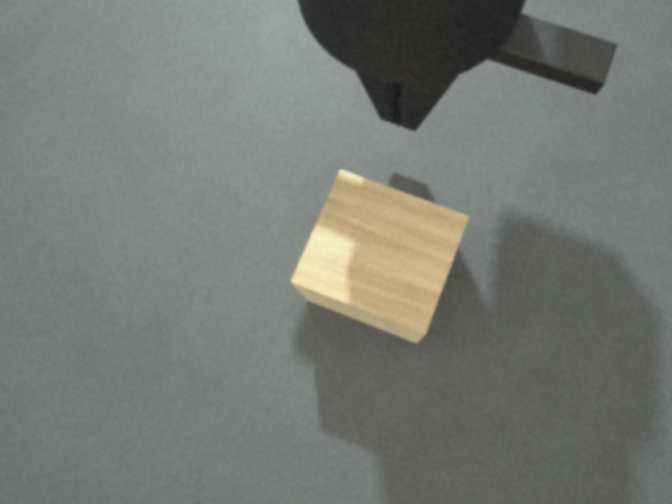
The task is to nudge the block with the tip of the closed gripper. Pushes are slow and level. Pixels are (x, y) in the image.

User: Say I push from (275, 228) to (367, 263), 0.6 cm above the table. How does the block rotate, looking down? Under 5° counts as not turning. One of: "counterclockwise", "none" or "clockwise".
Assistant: none
